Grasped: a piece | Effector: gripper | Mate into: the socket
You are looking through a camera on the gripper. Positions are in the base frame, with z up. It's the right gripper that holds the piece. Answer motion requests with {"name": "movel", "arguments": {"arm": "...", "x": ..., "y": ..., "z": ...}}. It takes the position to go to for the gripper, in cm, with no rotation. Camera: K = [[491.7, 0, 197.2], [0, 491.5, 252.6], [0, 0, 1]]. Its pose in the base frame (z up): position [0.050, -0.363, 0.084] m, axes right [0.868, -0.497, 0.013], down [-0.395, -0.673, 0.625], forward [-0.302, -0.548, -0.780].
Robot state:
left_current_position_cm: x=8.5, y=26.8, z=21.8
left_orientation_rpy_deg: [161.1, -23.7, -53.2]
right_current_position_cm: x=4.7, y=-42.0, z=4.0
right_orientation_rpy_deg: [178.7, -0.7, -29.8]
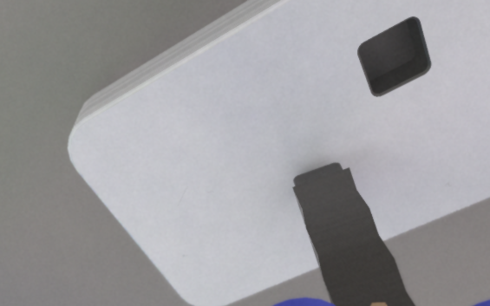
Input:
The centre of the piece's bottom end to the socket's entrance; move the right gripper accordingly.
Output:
{"name": "movel", "arguments": {"arm": "right", "x": 6.6, "y": -40.5, "z": 3.8}}
